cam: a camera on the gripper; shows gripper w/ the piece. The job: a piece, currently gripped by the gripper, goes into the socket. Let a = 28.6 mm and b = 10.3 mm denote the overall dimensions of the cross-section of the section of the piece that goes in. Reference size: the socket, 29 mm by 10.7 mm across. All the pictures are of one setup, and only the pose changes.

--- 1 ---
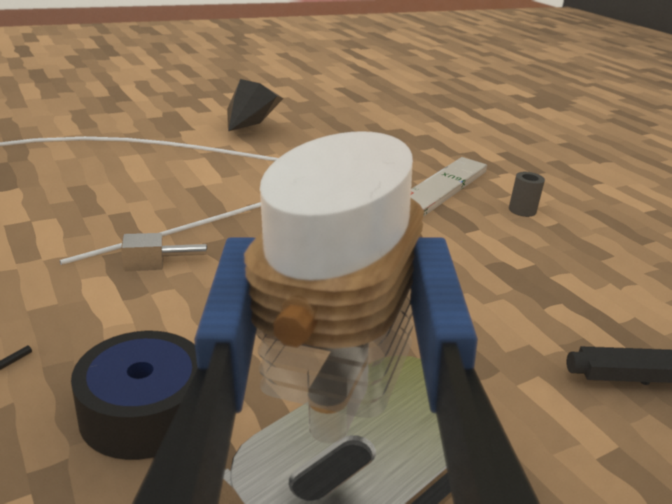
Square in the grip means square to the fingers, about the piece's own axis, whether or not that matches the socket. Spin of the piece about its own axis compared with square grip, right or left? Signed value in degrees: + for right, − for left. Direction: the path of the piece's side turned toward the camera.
-19.1
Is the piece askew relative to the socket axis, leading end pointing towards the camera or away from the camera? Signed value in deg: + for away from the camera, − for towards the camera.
-2.2
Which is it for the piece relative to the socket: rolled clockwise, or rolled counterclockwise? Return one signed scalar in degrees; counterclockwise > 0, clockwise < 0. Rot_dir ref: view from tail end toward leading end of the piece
26.4
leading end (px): x=339, y=409
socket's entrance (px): x=333, y=466
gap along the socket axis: 22.9 mm

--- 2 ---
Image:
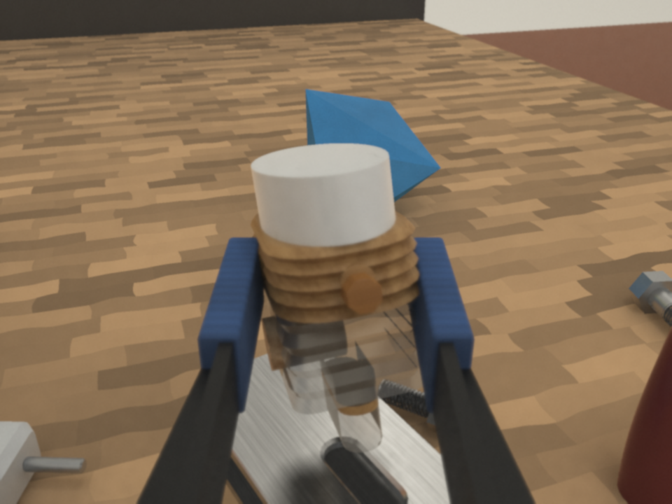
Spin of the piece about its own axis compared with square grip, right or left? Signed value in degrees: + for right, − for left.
13.0
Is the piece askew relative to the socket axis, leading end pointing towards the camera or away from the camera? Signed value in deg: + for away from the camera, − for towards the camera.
-11.3
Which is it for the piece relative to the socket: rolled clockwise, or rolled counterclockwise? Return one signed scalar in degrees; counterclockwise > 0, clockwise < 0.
-19.5
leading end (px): x=353, y=424
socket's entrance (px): x=362, y=474
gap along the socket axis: 11.5 mm

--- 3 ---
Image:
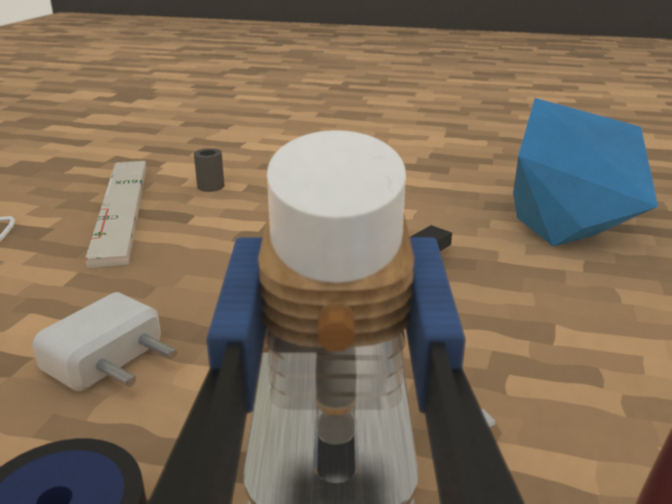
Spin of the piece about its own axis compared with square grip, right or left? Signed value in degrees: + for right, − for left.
0.0
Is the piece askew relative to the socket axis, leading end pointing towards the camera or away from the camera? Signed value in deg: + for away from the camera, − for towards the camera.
0.0
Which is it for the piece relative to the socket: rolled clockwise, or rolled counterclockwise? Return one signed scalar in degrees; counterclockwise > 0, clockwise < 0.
0.0
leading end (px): x=335, y=409
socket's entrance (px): x=336, y=440
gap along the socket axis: 11.8 mm

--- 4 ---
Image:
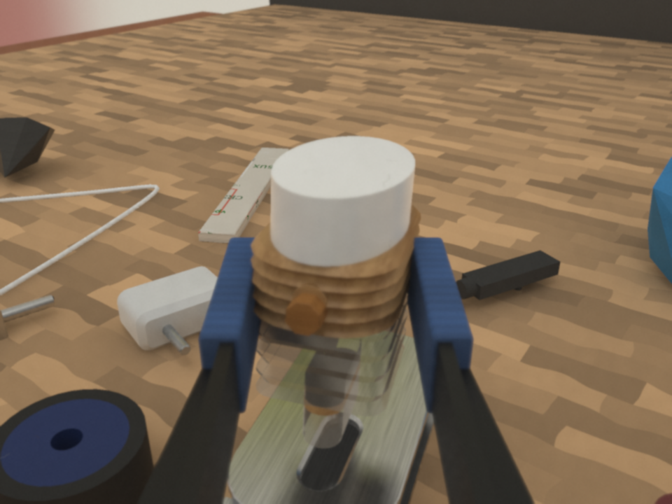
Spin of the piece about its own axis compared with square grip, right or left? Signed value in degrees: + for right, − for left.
-14.3
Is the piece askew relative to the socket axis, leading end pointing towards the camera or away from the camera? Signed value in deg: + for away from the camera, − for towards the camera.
-4.7
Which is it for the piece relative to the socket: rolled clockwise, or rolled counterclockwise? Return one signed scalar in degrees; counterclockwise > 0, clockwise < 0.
4.5
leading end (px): x=331, y=415
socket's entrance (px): x=331, y=448
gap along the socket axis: 11.9 mm

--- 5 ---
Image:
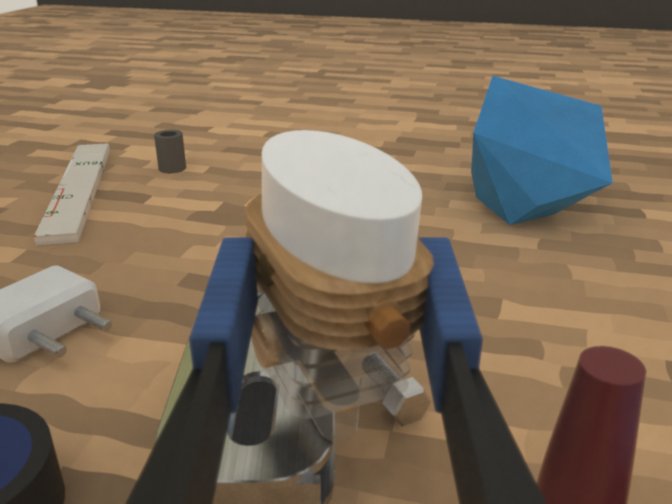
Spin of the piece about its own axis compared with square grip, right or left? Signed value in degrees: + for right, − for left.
24.0
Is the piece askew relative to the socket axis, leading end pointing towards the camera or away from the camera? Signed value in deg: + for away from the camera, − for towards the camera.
1.2
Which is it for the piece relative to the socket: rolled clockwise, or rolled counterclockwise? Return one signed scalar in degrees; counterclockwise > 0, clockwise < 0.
24.1
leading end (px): x=324, y=407
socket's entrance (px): x=254, y=405
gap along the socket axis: 0.7 mm
